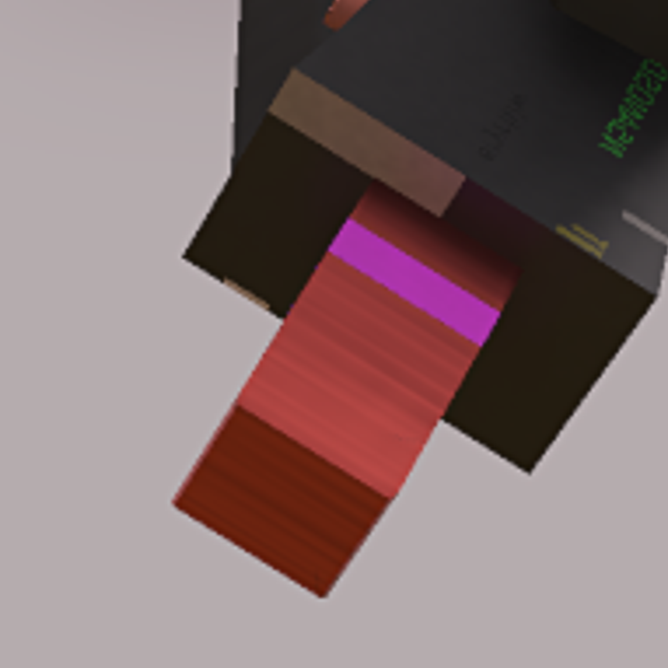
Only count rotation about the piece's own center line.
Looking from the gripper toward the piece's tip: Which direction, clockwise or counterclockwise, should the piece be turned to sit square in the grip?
counterclockwise
